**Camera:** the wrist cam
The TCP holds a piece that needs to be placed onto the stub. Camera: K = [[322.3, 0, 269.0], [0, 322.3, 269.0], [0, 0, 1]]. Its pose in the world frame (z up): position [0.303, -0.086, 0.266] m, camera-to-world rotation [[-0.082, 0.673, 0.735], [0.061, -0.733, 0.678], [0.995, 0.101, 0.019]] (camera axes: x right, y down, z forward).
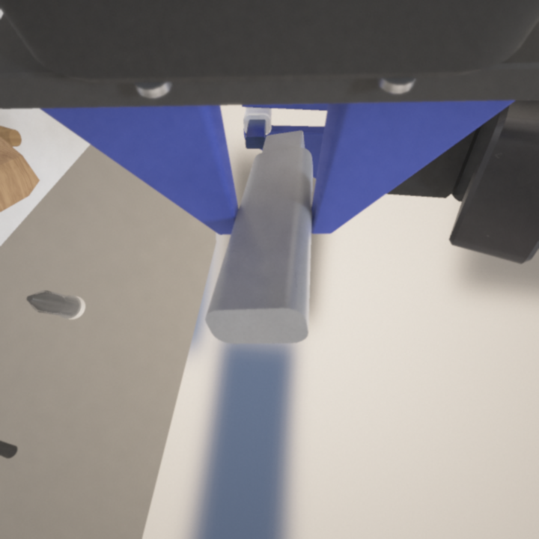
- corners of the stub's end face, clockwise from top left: (244, 136), (265, 136), (265, 148), (245, 149)
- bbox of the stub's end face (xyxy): [244, 136, 265, 149]
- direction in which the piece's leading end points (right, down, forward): [0.11, -0.70, 0.70]

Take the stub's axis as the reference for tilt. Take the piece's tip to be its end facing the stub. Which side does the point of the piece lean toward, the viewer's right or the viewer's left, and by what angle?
The viewer's right, 6°

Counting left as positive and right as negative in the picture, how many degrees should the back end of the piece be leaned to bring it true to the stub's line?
-6°

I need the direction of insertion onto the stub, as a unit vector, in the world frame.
[0.12, 0.99, -0.04]
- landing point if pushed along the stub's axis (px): (286, 145)

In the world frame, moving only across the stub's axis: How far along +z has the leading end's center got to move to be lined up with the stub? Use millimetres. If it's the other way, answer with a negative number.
-12.8
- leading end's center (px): (286, 146)

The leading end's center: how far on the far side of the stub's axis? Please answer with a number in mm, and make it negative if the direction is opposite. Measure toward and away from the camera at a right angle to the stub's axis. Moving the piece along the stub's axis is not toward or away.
0.9

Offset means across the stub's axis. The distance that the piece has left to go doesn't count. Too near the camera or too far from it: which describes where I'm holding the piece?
Too far from it.

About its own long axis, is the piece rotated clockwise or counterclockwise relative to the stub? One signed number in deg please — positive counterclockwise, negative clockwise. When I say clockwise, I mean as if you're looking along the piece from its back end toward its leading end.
10

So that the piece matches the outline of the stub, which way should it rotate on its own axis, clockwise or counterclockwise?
clockwise
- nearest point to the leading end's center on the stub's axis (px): (255, 143)
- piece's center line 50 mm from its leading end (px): (274, 219)

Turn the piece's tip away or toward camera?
away
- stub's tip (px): (255, 142)

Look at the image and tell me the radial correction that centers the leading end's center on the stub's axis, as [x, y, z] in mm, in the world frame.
[-0.1, -0.5, -12.8]

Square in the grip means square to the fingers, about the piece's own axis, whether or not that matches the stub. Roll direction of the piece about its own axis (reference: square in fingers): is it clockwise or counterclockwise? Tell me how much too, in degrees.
counterclockwise, 10 degrees
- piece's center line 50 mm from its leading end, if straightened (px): (291, 209)
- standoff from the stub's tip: 1.2 mm
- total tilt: 7 degrees
